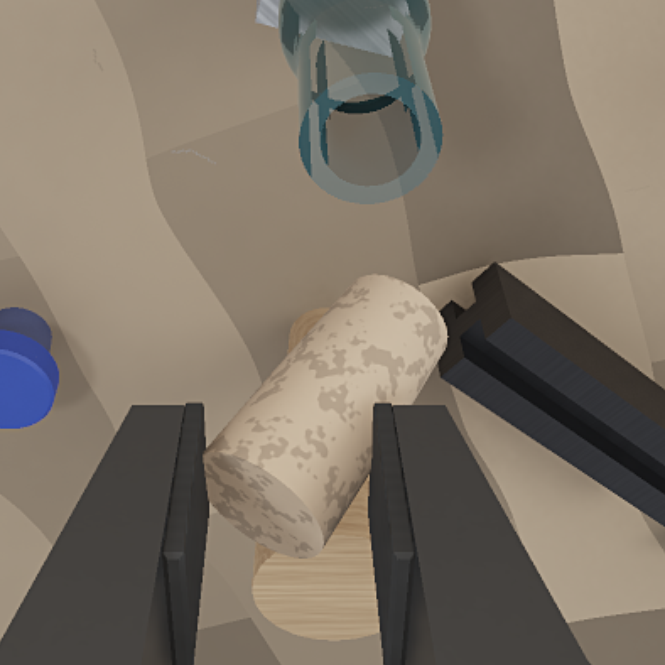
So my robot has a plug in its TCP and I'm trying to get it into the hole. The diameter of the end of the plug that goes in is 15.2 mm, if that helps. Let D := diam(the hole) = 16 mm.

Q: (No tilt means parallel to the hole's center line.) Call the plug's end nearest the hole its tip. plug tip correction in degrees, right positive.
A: -34
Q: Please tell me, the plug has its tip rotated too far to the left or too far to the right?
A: Too far to the right.
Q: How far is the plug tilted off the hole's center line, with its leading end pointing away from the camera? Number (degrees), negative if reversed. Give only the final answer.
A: -5
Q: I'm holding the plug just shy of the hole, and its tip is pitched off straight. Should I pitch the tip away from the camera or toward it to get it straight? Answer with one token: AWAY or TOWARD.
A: AWAY
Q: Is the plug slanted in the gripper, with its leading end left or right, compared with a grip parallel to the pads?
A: Right
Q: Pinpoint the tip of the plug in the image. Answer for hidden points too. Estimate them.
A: (395, 319)
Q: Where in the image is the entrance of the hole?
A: (370, 141)
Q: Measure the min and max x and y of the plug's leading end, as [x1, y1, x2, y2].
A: [346, 274, 447, 362]
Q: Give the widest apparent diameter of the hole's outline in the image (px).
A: 102
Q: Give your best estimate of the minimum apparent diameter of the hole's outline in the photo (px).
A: 91
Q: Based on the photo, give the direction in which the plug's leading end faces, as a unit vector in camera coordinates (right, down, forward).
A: [0.53, -0.66, 0.53]
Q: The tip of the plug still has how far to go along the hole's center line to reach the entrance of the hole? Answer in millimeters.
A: 47 mm
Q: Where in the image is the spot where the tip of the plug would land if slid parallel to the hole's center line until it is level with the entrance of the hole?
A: (370, 141)
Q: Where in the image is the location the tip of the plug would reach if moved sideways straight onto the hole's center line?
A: (395, 319)
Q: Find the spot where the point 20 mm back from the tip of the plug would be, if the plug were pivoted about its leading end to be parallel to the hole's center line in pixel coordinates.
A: (411, 434)
